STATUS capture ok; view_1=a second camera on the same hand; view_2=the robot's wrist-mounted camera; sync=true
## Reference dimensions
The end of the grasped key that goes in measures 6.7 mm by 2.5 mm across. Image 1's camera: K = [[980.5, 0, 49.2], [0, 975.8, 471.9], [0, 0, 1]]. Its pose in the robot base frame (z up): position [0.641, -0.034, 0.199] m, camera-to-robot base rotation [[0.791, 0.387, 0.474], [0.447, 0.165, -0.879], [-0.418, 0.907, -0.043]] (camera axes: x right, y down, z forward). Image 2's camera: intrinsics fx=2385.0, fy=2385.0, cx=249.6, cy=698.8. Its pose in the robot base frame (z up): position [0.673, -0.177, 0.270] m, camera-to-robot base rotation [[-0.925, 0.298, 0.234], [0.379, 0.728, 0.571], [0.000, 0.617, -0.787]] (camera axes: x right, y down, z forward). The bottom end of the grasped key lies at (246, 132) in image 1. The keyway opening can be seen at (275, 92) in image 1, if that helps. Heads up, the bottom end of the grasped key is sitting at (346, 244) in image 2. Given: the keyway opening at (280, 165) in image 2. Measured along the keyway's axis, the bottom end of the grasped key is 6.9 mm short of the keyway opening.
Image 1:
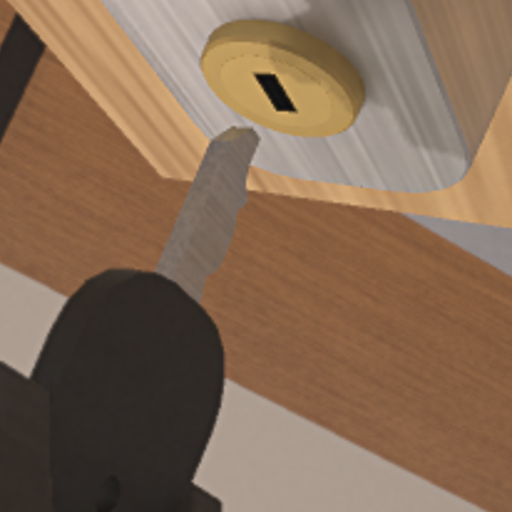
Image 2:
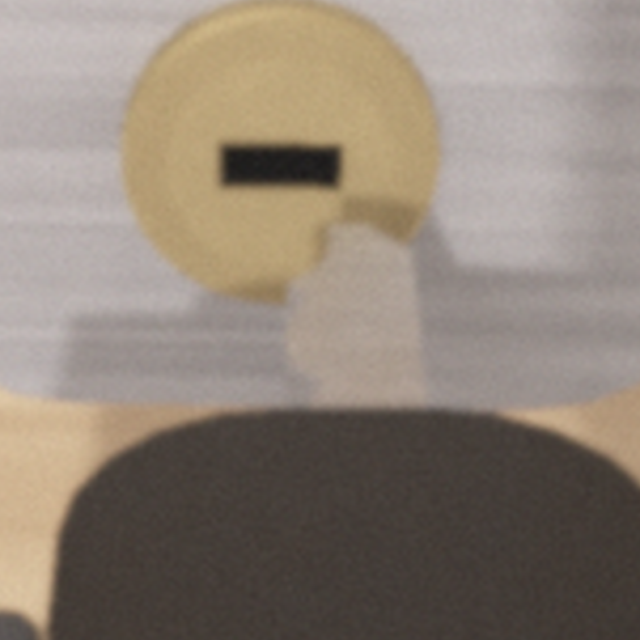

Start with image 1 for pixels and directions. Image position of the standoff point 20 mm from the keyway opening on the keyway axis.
(198, 259)
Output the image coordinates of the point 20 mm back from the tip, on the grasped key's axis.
(172, 307)
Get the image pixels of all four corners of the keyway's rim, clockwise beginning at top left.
(252, 72), (275, 73), (298, 112), (276, 110)
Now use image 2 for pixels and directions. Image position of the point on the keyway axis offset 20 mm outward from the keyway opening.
(283, 344)
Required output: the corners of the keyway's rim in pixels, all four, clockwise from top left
(217, 141), (343, 143), (341, 189), (217, 187)
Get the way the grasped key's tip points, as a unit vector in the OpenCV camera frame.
[0.01, -0.64, 0.76]
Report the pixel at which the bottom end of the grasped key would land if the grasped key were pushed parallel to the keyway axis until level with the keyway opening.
(342, 187)
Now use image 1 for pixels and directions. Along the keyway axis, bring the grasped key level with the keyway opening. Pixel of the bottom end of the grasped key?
(273, 72)
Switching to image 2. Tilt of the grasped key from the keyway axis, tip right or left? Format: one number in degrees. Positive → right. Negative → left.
0.4
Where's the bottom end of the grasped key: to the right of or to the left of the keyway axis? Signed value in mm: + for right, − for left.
3.5
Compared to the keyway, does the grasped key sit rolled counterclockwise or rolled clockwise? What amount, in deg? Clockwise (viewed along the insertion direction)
1.3° counterclockwise
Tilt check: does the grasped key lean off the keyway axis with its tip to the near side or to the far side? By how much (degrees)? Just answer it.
2.0° to the near side
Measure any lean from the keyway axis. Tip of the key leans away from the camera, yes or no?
No
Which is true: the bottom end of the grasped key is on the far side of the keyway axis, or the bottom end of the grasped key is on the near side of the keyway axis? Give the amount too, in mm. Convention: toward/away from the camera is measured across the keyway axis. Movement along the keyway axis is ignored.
1.5 mm to the far side
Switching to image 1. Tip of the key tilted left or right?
Left
